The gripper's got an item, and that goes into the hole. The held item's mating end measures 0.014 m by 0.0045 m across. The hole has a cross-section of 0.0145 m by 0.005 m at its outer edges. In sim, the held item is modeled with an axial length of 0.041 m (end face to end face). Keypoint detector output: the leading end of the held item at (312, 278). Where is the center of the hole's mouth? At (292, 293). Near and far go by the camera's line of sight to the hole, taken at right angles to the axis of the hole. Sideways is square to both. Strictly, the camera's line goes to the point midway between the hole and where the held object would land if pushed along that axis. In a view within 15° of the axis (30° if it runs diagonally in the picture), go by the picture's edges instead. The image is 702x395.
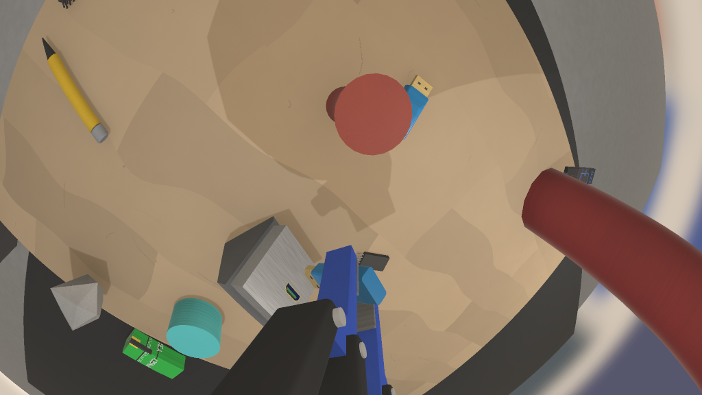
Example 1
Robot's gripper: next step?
Swing the item's back end 3 degrees toward the top of the picture and 13 degrees further from the camera, pivoting on its tip. Twist it 7 degrees anticlockwise, as seen from its back end. Move the item 9.7 mm toward the bottom of the picture and 16.5 mm further from the camera. Then guide it straight in.

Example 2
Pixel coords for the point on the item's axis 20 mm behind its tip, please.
(338, 282)

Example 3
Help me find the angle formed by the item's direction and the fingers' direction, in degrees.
56

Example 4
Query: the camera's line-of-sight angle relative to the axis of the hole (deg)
47

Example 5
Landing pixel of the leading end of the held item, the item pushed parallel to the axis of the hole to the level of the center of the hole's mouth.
(274, 274)

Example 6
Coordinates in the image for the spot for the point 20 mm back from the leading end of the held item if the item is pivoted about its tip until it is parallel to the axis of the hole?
(345, 280)

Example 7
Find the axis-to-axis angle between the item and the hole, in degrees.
13
